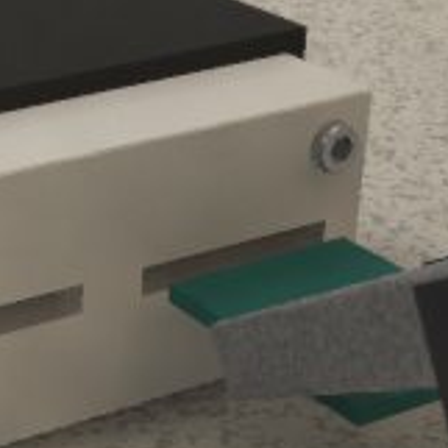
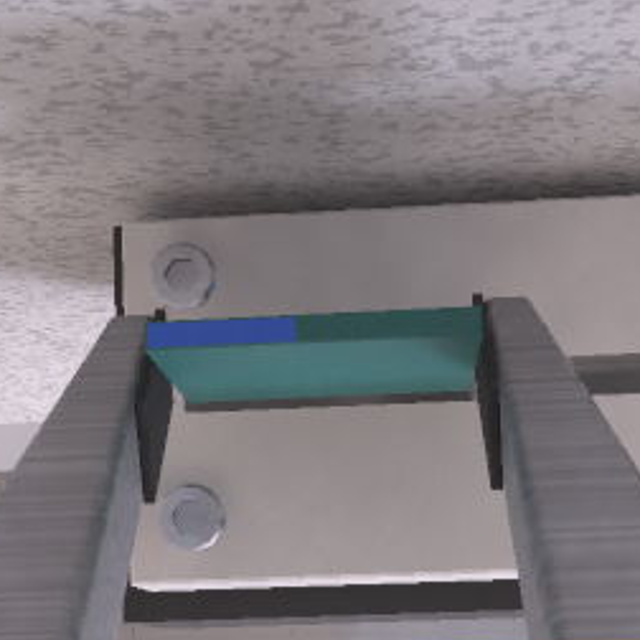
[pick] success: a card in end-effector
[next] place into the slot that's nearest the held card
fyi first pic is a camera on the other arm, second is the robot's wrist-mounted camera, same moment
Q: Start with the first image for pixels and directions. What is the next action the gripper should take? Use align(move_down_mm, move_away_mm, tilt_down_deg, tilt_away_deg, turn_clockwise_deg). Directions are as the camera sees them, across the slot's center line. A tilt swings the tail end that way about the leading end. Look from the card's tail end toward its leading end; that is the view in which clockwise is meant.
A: align(0.2, 0.2, 0, 0, 0)
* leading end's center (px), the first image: [256, 267]
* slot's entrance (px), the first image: [235, 257]
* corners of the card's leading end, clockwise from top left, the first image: [167, 282], [342, 235], [340, 252], [166, 300]
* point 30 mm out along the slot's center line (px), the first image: [416, 364]
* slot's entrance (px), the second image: [328, 386]
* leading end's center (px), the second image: [327, 384]
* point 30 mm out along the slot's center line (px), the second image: [314, 336]
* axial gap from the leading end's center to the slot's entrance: 4 mm
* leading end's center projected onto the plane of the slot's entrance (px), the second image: [329, 390]
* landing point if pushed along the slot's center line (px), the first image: [235, 255]
